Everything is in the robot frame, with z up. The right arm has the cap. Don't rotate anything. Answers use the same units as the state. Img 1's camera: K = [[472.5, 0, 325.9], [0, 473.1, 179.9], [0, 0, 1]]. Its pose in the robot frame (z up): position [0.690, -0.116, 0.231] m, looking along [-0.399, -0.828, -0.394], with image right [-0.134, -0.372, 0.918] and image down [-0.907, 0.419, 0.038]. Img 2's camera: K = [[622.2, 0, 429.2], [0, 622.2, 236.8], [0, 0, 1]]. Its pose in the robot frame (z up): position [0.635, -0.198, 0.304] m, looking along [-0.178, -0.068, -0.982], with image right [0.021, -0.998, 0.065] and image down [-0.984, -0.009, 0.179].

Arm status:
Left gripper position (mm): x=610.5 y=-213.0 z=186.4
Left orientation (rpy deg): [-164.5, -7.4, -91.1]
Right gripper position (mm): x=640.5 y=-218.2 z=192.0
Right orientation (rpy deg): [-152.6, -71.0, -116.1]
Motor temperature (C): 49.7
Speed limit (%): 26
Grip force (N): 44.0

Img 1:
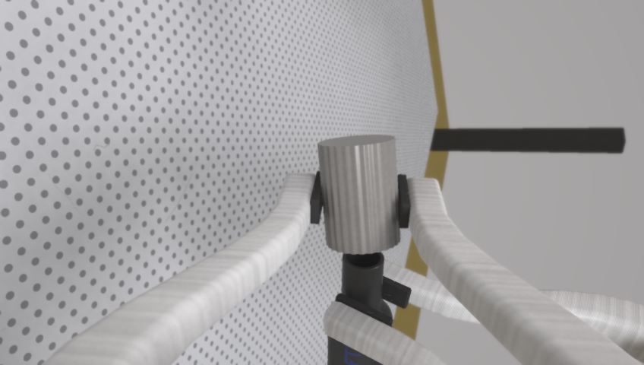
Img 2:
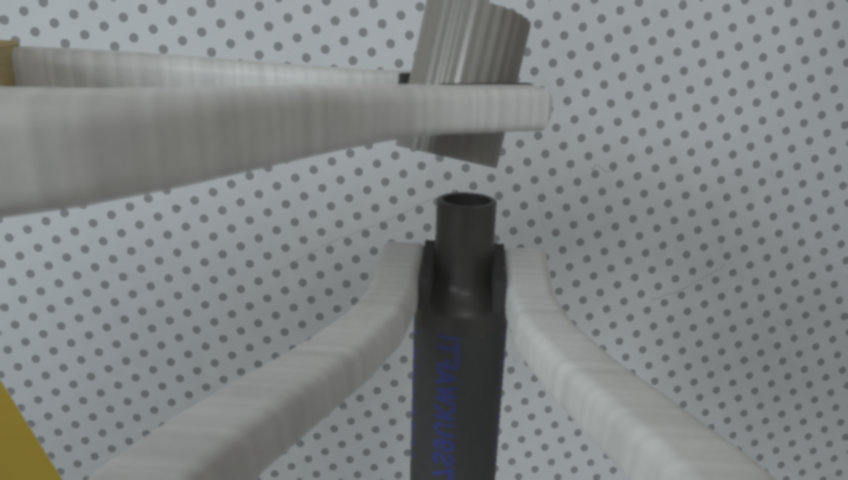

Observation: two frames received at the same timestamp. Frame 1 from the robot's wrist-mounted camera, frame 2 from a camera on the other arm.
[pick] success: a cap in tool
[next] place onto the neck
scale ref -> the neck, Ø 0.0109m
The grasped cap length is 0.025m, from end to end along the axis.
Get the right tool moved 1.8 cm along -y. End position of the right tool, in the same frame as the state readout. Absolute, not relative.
x=640.5 y=-236.2 z=192.0

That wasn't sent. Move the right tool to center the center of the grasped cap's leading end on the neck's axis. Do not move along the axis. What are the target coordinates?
x=640.6 y=-222.4 z=191.0
